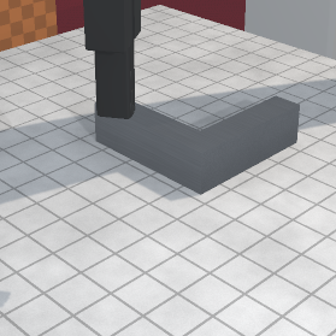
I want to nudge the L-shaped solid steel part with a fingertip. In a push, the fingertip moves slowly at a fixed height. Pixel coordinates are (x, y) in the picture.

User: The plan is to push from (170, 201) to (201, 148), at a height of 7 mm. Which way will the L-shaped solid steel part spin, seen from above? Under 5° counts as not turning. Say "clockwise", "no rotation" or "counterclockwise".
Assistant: counterclockwise
